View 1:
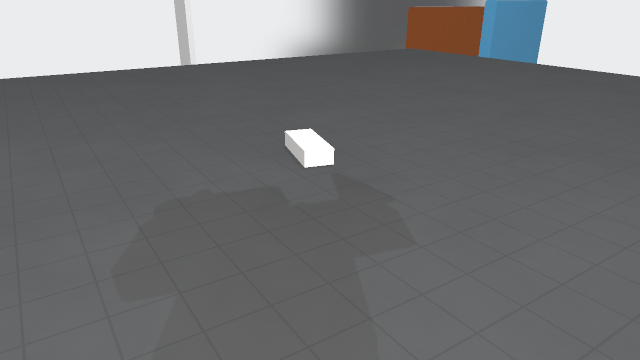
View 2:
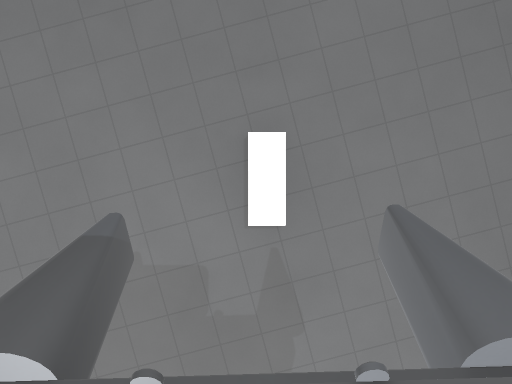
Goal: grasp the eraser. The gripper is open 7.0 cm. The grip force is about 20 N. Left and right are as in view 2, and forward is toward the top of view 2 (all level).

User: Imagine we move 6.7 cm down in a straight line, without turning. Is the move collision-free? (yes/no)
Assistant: yes
